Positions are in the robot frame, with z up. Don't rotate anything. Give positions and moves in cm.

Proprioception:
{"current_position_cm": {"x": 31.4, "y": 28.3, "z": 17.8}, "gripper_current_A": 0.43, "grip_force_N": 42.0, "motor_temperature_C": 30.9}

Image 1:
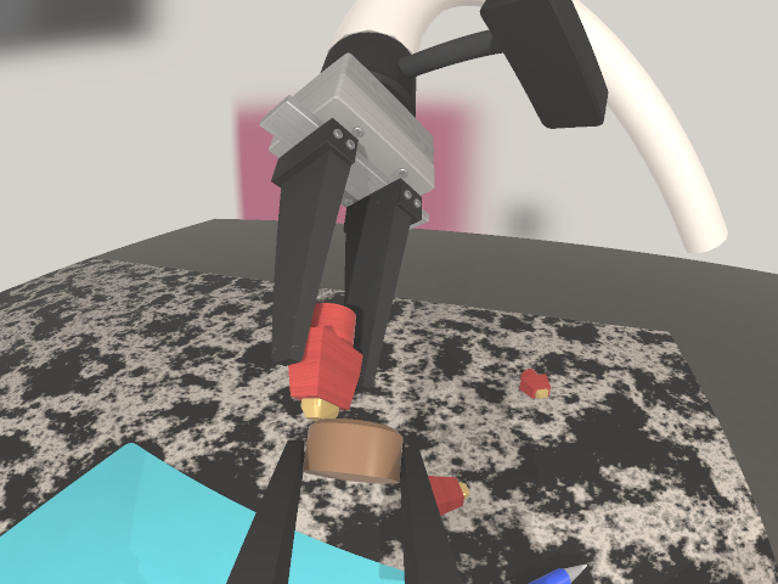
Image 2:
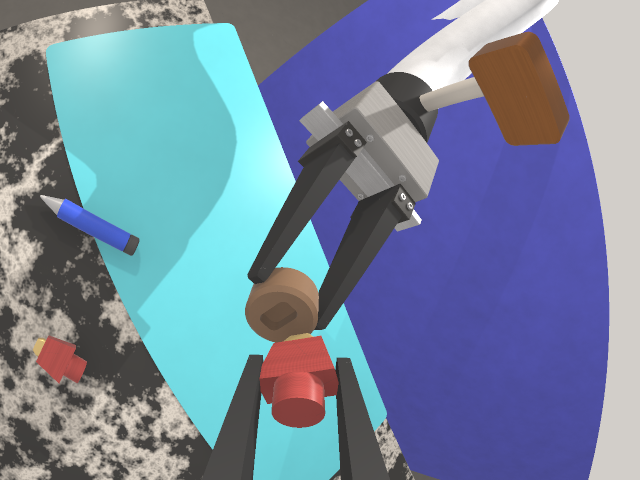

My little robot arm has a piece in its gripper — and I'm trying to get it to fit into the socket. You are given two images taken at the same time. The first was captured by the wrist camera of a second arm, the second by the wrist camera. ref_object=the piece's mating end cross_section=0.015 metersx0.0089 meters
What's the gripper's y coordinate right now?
28.3 cm
